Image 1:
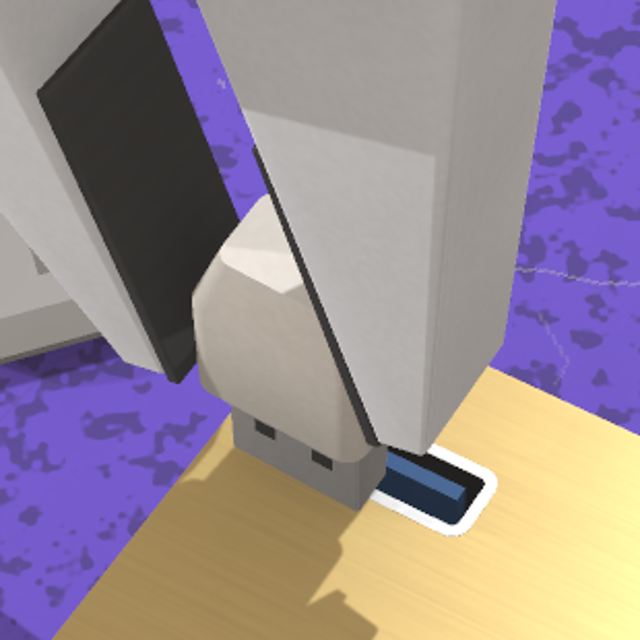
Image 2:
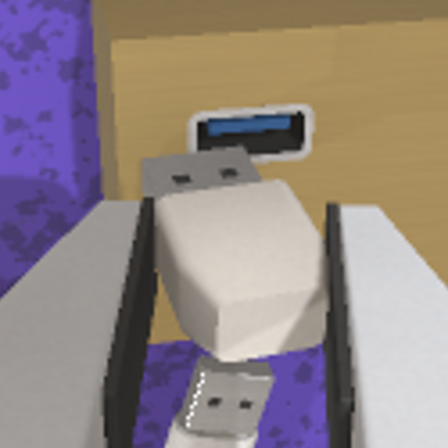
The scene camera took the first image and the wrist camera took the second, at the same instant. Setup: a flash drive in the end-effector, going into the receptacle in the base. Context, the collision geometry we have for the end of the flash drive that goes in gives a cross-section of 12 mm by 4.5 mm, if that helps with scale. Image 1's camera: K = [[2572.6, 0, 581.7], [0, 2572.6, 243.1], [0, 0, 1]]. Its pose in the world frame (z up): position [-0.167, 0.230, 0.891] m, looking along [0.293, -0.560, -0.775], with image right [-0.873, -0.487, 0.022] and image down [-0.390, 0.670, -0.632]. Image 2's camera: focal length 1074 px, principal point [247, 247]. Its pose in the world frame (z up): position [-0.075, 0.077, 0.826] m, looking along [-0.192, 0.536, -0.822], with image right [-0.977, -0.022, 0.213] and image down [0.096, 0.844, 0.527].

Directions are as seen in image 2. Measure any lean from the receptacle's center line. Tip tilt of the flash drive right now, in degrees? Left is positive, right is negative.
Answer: +4°
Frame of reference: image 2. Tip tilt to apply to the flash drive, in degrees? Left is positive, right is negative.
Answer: -4°
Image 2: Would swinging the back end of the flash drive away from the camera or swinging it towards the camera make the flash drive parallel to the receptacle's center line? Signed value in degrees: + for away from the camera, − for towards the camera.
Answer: -4
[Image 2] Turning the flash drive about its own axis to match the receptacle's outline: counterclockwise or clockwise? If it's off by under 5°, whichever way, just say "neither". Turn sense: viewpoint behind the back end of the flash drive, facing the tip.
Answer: neither
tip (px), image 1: [309, 459]
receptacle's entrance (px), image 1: [404, 472]
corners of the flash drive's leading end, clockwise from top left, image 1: [262, 405], [387, 472], [358, 514], [232, 446]
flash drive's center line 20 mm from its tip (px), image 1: [306, 326]
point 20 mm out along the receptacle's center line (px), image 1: [395, 322]
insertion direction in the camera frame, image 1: [-0.02, 0.63, 0.77]
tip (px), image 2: [192, 168]
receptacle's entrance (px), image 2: [251, 135]
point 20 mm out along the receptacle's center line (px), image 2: [294, 224]
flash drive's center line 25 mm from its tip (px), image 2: [258, 296]
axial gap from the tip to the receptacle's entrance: 0.7 mm
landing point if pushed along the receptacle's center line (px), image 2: [191, 165]
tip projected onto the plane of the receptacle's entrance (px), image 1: [310, 464]
